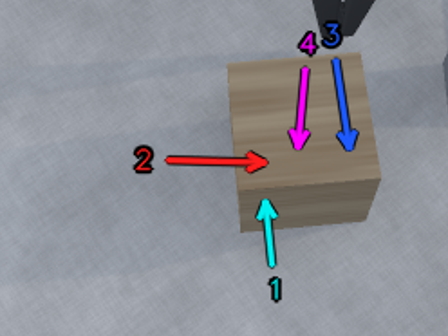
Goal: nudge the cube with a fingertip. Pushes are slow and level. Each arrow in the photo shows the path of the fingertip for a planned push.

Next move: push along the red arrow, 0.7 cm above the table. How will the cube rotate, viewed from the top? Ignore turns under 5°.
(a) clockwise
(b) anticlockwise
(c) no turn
c

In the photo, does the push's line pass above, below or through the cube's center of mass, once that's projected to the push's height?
Through it

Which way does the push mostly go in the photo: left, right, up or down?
right
